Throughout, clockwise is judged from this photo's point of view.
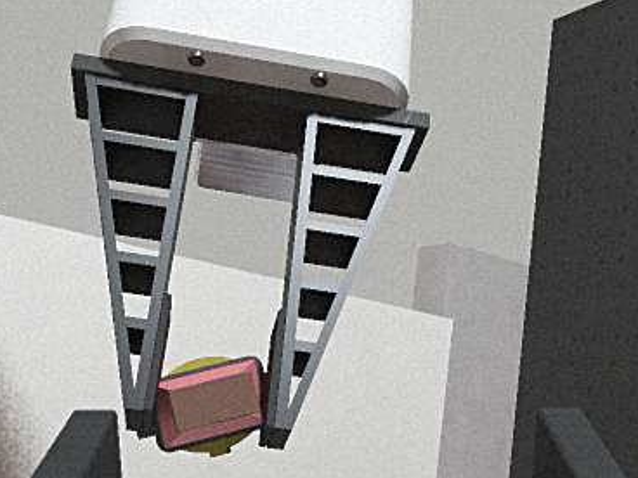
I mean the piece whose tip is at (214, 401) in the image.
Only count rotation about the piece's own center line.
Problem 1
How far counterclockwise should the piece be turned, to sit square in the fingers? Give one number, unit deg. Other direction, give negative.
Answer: -22
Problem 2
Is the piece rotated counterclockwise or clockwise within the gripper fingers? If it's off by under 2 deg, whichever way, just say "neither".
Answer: counterclockwise
